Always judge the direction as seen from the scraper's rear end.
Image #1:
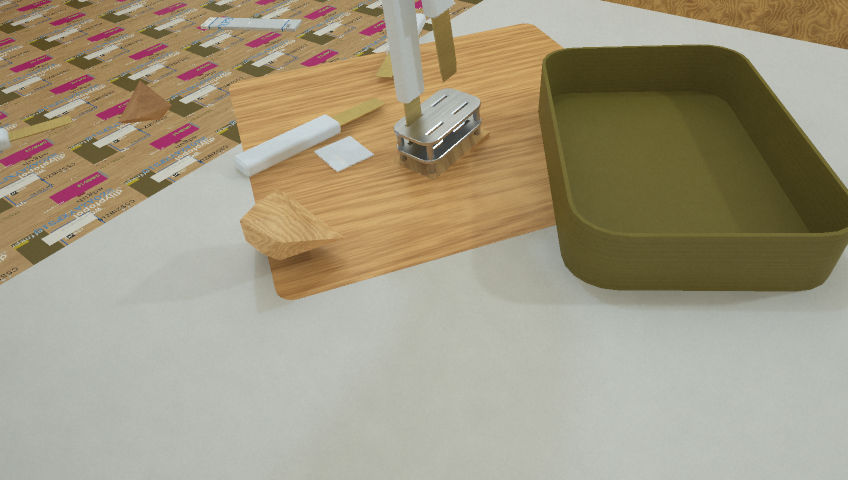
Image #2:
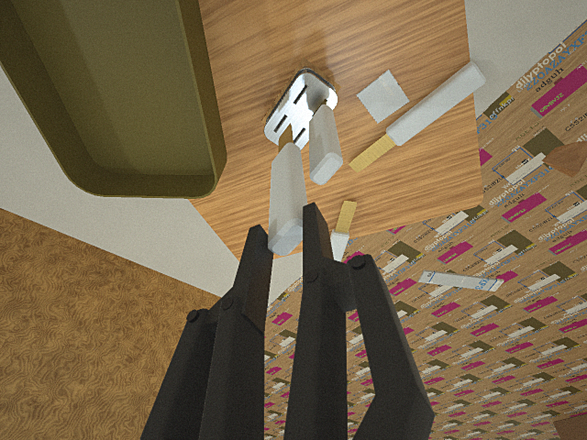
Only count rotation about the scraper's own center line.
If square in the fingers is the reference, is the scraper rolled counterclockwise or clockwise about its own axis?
Counterclockwise

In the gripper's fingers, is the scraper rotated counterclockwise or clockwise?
Counterclockwise
